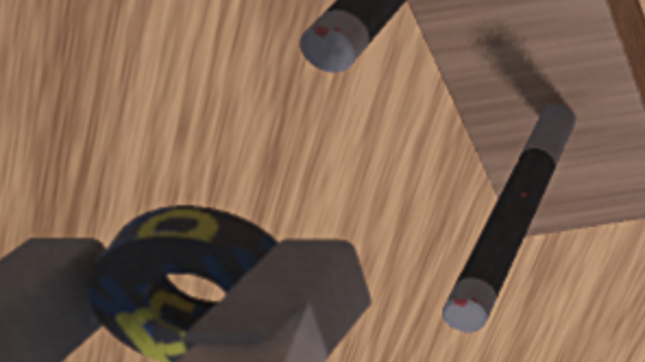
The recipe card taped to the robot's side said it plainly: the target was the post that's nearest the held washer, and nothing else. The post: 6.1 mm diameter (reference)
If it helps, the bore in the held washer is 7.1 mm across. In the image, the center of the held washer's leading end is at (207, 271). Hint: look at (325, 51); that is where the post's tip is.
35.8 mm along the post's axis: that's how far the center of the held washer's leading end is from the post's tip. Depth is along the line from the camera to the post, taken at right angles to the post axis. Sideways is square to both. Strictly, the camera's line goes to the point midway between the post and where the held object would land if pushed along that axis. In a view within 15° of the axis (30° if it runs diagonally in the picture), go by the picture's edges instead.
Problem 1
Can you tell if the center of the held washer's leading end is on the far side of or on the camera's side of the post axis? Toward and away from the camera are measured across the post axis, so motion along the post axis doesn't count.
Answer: far side
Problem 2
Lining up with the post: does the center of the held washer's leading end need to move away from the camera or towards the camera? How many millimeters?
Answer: towards, 5 mm
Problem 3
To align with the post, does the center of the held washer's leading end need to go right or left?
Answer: left
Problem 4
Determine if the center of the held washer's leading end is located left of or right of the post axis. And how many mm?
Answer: right, 5 mm
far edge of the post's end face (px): (314, 65)
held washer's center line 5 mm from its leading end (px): (190, 302)
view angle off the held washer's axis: 40°
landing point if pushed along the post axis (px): (345, 103)
